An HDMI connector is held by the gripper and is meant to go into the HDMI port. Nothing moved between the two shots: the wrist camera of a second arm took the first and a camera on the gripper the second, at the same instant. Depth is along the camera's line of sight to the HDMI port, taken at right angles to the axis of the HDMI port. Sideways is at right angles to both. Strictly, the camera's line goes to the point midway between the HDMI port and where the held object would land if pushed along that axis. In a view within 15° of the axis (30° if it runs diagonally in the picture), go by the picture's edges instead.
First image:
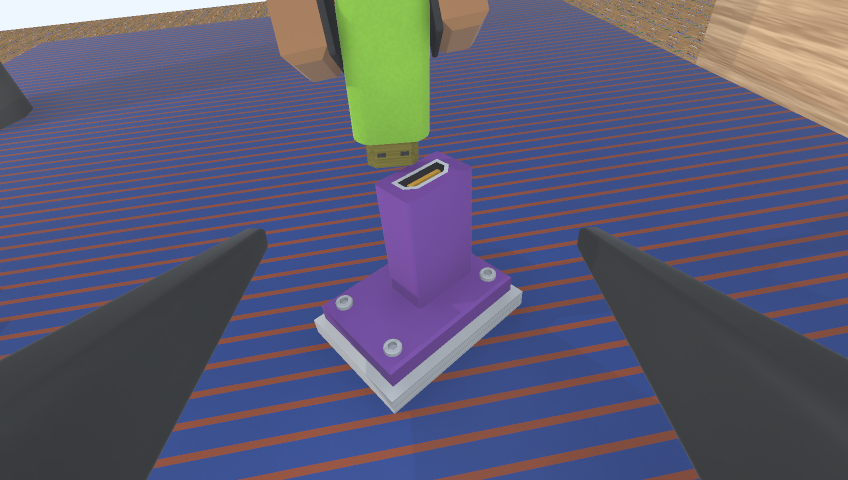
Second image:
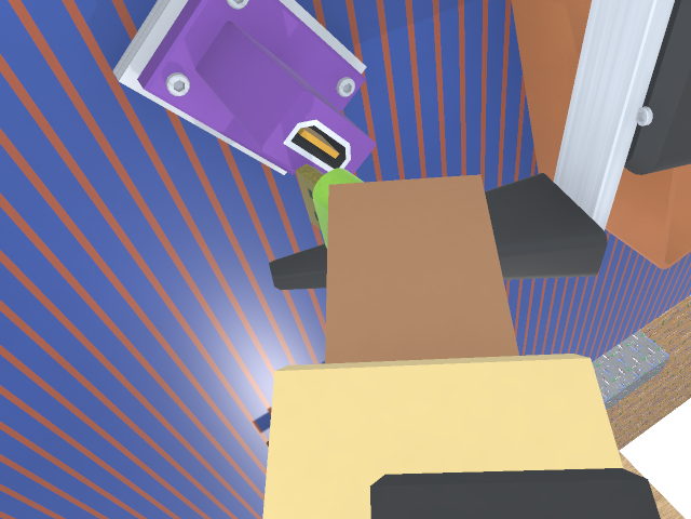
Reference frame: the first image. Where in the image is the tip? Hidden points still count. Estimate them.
(393, 162)
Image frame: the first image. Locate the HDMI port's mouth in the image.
(423, 175)
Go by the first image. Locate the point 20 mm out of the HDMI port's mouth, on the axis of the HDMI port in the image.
(418, 104)
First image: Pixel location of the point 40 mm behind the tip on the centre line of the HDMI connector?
(382, 6)
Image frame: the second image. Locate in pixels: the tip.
(311, 191)
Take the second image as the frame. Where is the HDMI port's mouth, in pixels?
(322, 146)
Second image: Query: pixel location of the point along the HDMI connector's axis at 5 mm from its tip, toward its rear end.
(324, 201)
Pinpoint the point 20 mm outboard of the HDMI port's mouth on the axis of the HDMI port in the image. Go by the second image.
(373, 198)
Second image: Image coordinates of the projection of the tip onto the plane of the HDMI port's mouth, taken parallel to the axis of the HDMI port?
(306, 186)
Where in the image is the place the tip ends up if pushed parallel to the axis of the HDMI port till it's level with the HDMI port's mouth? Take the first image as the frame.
(394, 169)
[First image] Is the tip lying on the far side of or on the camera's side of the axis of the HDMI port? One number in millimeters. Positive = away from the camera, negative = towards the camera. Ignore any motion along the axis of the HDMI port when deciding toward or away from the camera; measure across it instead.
+5
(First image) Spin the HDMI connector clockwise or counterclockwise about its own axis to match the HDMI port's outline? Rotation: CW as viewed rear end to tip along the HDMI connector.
counterclockwise
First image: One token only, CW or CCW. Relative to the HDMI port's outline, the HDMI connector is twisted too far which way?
CW
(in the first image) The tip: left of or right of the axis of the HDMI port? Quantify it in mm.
left, 8 mm
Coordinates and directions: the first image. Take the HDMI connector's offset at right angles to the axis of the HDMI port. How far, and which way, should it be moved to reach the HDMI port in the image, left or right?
8 mm right
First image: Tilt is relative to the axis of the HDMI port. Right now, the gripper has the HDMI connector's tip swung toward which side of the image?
Left
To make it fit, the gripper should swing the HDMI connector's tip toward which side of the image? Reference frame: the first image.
Right
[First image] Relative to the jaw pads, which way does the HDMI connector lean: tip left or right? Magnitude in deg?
left, 9°
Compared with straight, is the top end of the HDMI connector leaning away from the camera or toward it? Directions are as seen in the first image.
Toward
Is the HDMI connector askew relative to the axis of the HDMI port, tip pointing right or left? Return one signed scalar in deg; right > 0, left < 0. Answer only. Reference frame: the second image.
-8
